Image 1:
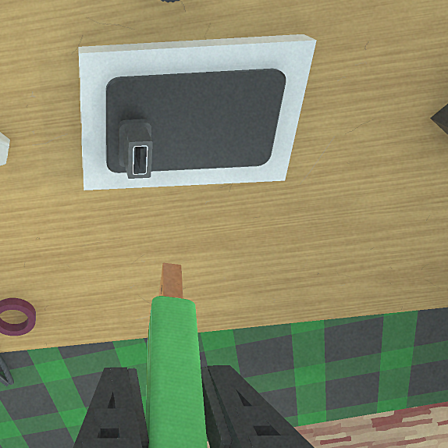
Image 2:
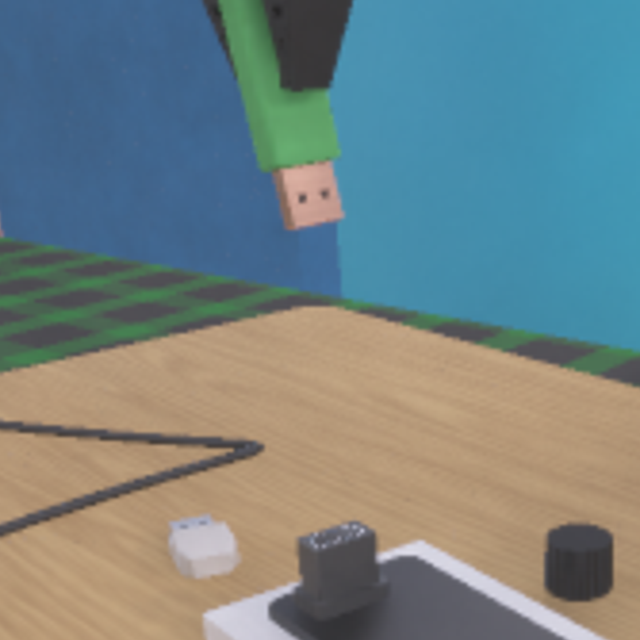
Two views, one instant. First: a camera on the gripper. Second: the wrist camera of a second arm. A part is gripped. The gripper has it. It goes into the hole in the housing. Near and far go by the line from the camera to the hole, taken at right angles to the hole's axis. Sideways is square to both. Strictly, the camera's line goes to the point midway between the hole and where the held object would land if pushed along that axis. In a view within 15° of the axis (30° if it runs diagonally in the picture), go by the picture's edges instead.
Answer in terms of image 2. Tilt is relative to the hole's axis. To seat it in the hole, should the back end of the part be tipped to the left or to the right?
right
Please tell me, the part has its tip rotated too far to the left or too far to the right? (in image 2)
Too far to the right.
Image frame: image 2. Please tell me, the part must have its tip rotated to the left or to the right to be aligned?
To the left.
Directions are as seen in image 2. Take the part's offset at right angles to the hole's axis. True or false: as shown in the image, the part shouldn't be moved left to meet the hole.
False
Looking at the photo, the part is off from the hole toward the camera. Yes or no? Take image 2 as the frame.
No
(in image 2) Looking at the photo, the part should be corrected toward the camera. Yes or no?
Yes
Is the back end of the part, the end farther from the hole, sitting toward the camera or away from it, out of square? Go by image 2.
Away from it
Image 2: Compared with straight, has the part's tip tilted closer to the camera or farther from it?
Closer to the camera.
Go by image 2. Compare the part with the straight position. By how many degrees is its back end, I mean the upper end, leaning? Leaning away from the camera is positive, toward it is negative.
+8°
